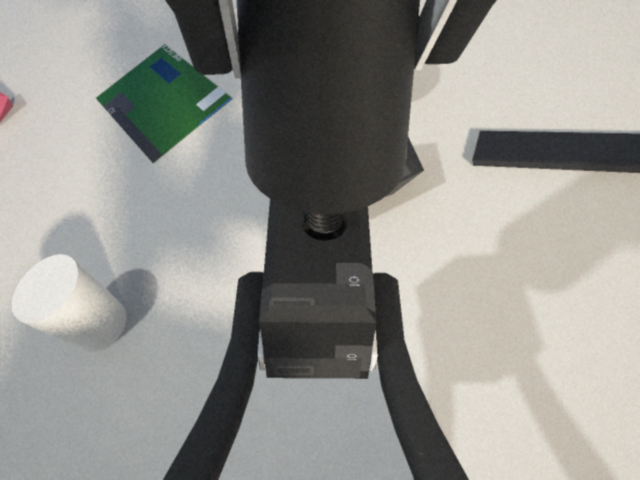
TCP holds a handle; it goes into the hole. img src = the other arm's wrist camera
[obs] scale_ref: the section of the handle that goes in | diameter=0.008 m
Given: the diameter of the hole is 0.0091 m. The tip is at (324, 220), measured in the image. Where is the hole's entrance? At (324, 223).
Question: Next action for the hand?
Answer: It's lined up and straight, so push it straight in.
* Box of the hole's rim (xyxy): [303, 208, 345, 239]
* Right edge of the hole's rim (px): (345, 224)
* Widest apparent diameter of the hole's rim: 42 px
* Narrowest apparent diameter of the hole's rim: 31 px
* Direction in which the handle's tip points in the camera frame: [-0.01, 0.66, 0.75]
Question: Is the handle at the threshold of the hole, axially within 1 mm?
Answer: Yes
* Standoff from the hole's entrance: 1 mm
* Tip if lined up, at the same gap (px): (324, 222)
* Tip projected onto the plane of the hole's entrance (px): (324, 222)
